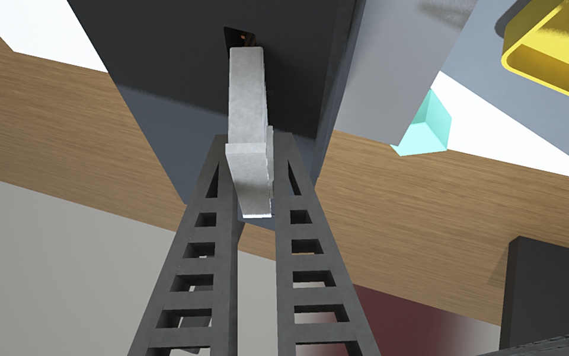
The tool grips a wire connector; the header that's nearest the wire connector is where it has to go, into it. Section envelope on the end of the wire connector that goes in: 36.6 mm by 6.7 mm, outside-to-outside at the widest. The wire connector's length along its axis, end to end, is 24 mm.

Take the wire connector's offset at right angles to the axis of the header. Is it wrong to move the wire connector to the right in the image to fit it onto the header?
Yes
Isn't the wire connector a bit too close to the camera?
No
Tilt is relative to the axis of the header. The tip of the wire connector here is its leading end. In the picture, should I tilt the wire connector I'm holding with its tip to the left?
No
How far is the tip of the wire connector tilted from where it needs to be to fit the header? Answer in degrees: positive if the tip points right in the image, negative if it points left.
-18°
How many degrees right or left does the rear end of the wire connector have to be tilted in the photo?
18° left.
